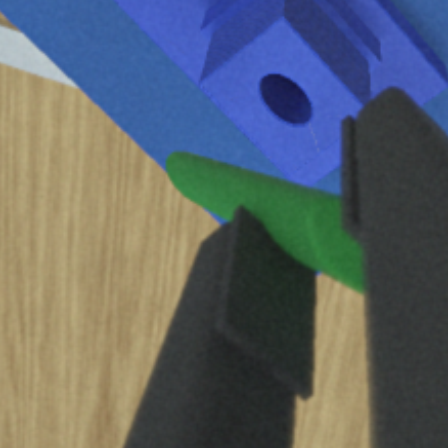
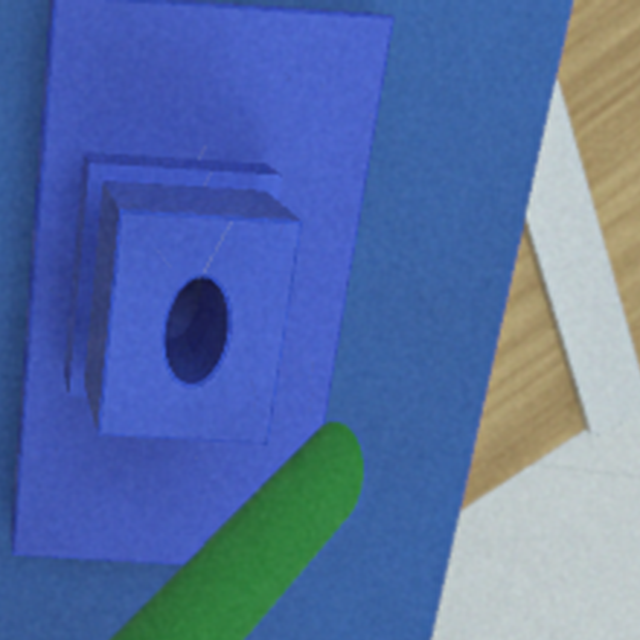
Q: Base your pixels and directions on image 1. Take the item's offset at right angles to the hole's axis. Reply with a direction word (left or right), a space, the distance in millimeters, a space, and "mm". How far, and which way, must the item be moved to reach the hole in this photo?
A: right 14 mm
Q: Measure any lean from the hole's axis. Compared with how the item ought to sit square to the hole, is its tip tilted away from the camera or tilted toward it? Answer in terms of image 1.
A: Away from the camera
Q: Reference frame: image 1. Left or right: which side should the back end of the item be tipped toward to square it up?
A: Left
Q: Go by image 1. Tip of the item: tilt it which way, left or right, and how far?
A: 12° to the right
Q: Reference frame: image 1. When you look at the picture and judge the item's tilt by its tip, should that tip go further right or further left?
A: The tip should go further right.
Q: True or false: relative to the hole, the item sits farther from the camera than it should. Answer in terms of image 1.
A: True
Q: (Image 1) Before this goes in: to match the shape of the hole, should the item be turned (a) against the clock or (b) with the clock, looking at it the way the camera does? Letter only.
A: b
